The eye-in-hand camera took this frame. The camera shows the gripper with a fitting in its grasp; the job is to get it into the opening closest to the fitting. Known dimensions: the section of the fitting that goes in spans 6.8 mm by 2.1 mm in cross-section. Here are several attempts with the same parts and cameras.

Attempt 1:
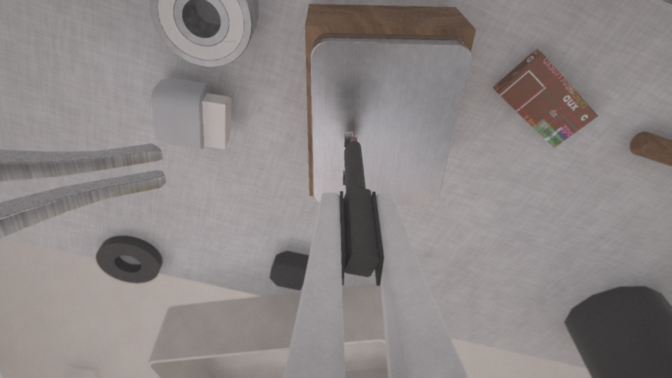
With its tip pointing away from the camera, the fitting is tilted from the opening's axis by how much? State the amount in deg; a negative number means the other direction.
0.0
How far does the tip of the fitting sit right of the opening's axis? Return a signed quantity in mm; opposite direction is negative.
+1
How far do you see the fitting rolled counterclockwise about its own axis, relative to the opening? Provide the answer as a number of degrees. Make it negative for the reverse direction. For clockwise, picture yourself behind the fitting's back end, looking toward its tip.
-14.9
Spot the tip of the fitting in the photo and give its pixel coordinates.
[351, 143]
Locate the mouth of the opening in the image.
[348, 139]
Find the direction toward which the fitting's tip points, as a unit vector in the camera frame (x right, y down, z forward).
[-0.01, -0.62, 0.78]

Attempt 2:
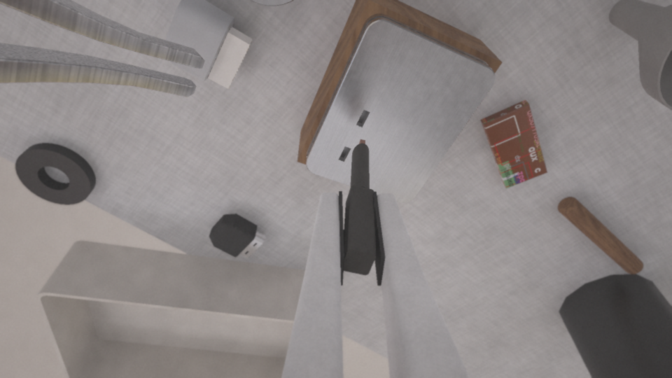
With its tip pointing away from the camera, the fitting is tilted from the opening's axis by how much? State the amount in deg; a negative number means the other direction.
+1.6
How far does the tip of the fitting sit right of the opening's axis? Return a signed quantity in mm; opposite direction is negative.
-2
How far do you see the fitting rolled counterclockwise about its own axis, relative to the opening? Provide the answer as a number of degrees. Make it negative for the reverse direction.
+9.9
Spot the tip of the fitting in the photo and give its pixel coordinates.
[360, 146]
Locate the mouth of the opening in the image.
[363, 118]
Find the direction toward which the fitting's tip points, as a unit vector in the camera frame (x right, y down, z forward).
[0.06, -0.60, 0.80]

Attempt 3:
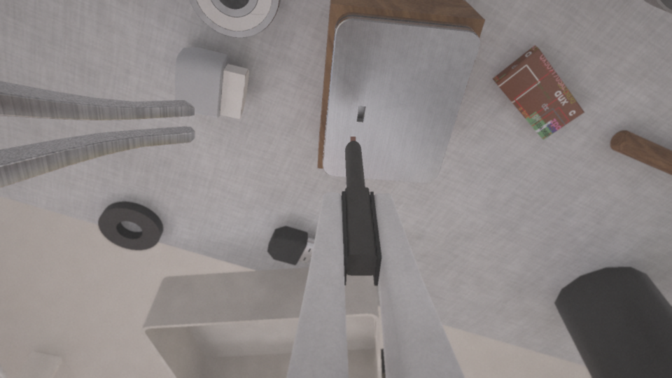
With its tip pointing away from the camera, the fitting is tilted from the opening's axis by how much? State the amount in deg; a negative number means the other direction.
0.0
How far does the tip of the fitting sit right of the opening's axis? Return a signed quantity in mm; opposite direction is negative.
-5
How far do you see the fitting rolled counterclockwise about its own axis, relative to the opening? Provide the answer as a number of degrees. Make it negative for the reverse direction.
+4.4
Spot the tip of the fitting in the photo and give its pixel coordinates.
[352, 143]
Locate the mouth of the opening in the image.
[361, 114]
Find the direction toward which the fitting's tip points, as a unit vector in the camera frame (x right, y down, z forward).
[-0.01, -0.62, 0.78]

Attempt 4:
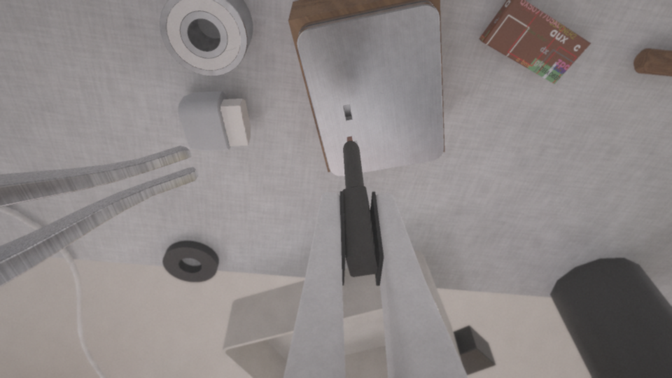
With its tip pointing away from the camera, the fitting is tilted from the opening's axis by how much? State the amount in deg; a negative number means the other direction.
-0.1
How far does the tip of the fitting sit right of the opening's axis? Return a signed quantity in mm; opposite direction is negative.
0
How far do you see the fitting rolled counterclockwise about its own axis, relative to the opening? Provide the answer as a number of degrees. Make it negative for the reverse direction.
0.0
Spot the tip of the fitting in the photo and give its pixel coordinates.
[350, 143]
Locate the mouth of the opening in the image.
[347, 113]
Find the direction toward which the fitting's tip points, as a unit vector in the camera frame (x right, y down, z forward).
[-0.02, -0.63, 0.78]

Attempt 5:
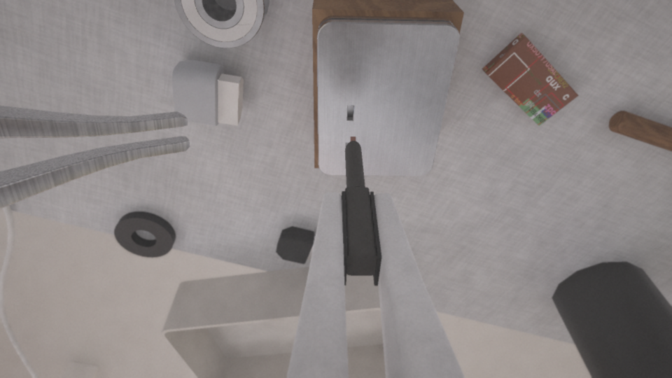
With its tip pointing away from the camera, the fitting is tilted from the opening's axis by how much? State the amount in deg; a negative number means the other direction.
0.0
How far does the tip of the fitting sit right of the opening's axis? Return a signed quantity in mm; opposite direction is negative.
0
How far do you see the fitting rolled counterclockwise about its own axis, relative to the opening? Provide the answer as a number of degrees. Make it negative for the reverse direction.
0.0
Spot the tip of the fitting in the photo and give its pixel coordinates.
[352, 143]
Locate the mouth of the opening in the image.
[350, 113]
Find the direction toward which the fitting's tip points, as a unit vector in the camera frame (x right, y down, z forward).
[-0.01, -0.62, 0.78]

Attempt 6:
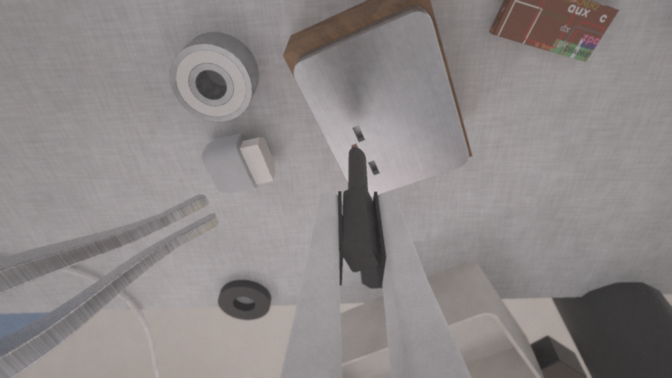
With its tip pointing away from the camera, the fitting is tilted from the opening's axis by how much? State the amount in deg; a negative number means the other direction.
+2.9
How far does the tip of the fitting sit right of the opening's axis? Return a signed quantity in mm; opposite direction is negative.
-1
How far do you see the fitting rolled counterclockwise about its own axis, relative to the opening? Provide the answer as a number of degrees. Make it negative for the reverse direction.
+1.3
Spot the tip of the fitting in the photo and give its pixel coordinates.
[357, 150]
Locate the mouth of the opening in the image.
[358, 134]
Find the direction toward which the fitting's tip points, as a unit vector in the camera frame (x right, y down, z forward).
[0.03, -0.55, 0.84]

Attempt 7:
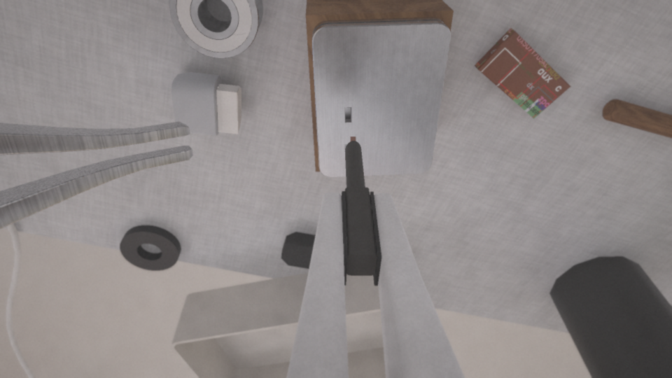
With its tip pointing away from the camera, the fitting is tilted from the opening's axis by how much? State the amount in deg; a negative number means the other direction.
-0.9
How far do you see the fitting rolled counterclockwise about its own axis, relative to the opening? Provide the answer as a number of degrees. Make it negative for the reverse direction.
-2.4
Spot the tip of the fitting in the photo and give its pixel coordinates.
[352, 143]
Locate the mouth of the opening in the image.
[348, 115]
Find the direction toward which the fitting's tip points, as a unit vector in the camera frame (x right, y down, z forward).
[-0.01, -0.62, 0.78]

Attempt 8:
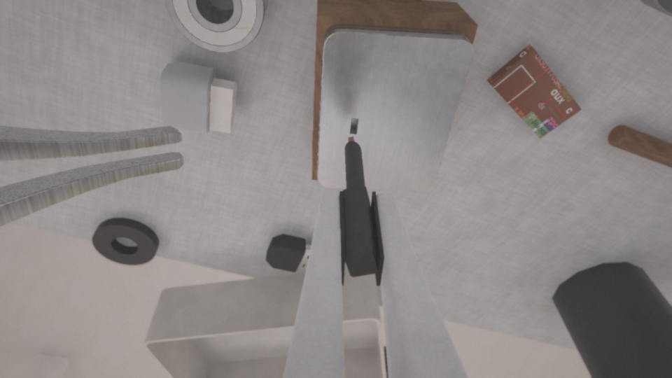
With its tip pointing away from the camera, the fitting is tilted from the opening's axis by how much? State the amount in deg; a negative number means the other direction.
+2.1
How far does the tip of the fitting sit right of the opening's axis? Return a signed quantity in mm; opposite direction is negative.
-2
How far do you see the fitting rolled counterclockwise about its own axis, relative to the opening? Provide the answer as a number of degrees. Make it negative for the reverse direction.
+18.2
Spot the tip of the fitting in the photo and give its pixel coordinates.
[352, 143]
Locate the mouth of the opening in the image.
[354, 126]
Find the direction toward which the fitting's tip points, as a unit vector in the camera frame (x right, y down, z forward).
[-0.01, -0.62, 0.78]
